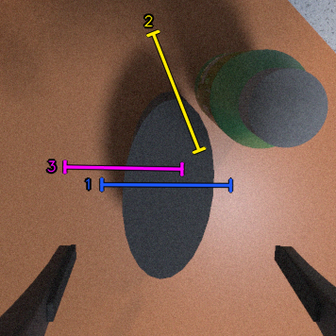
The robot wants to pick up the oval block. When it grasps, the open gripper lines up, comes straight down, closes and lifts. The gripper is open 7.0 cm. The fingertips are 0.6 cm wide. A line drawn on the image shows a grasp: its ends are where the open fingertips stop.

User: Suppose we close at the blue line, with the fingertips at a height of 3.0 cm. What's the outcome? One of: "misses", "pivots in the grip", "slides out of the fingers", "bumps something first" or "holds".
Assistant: holds
